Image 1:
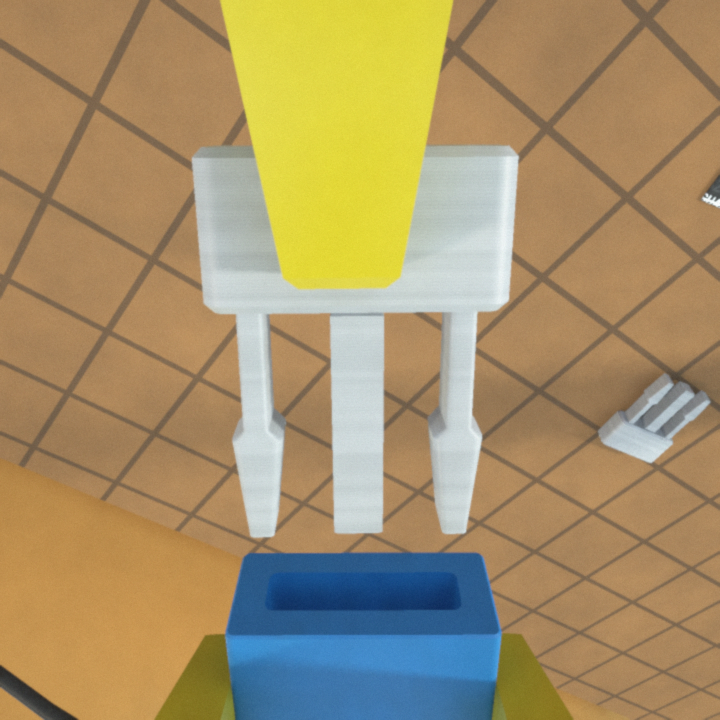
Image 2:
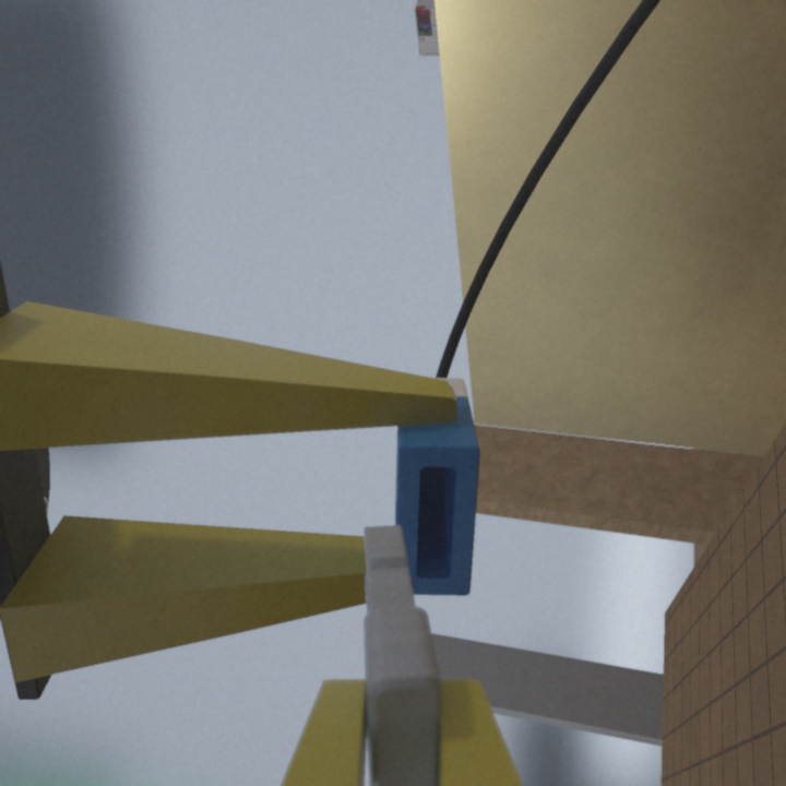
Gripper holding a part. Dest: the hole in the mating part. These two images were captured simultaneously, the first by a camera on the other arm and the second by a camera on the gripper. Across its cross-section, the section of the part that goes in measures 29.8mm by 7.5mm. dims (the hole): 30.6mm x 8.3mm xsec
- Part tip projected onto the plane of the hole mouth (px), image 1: x=358, y=650
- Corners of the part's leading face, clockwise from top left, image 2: x=363, y=526, x=401, y=524, x=401, y=632, x=366, y=635
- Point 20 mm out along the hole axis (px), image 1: x=362, y=485
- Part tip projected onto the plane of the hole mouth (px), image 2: x=385, y=521
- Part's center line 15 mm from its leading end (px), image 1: x=357, y=411

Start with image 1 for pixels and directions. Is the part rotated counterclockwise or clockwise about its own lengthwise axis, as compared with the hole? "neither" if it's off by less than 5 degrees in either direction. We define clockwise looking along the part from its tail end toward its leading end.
neither

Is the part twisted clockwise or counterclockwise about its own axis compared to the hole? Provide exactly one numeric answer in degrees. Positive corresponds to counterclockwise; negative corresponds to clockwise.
1
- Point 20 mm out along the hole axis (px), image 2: x=439, y=576
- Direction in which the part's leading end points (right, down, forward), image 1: [0.00, 0.95, 0.32]
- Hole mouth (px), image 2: x=435, y=524
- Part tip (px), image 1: x=357, y=518

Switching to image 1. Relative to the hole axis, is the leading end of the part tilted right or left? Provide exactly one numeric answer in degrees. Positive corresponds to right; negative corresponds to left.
0
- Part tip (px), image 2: x=383, y=581
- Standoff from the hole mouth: 23.2 mm

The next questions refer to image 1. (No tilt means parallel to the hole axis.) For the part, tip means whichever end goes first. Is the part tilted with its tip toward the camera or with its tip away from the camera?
It's tilted 6° with its tip toward the camera.

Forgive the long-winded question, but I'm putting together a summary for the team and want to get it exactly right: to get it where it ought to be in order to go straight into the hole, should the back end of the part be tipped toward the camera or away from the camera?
Toward
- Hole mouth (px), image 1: x=363, y=590

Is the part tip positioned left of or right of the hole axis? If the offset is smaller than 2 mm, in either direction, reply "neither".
neither

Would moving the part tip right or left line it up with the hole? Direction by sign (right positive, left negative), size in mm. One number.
0.7

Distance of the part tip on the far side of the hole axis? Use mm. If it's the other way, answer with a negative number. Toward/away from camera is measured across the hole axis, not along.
-11.8

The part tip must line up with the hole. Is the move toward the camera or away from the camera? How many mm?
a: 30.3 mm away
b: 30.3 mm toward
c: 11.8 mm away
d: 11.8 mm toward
c

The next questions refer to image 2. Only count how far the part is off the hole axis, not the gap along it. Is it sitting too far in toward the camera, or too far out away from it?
Too far in toward the camera
